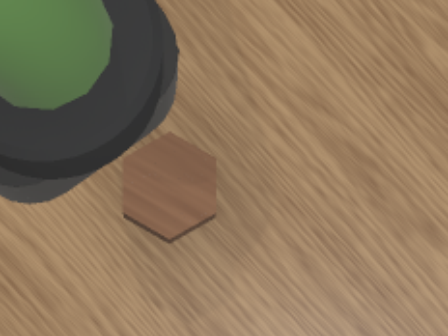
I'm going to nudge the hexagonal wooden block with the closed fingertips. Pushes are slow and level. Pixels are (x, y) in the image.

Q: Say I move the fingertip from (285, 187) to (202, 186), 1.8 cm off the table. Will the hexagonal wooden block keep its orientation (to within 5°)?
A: Yes
